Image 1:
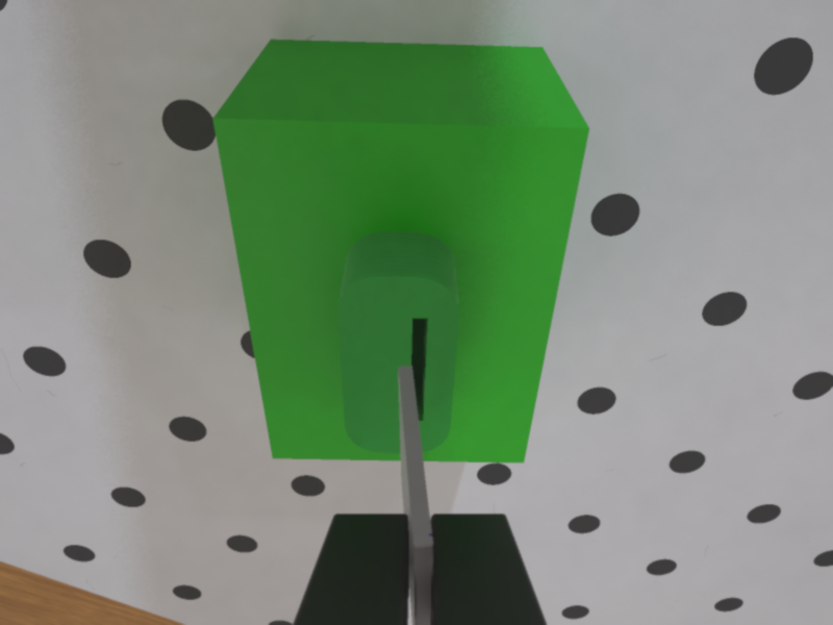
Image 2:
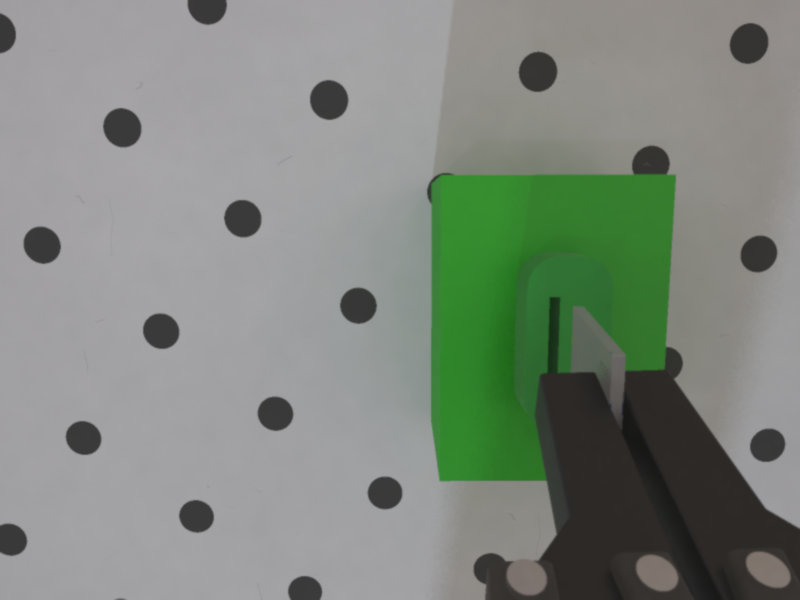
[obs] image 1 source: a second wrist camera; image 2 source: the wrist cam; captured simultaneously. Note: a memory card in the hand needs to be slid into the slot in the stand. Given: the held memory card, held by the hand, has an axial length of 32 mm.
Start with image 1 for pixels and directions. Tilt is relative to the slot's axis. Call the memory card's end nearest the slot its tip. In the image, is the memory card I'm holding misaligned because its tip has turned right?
No

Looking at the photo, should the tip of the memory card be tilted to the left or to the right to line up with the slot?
To the right.

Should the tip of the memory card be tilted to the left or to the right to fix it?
The tip should be tilted to the right.

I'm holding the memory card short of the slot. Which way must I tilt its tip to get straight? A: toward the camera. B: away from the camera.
A

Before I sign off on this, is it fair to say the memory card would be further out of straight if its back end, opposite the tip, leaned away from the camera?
No

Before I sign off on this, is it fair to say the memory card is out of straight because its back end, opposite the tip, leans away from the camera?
No

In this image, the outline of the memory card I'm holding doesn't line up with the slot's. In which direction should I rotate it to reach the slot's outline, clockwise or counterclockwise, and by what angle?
Clockwise, 2°.

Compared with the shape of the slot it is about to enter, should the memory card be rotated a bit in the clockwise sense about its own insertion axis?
Yes

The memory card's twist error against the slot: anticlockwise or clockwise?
The twist error is anticlockwise.

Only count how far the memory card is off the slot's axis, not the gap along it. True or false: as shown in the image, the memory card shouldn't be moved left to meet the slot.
True

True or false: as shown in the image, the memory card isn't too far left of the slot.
False

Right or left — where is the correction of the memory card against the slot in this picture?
Right
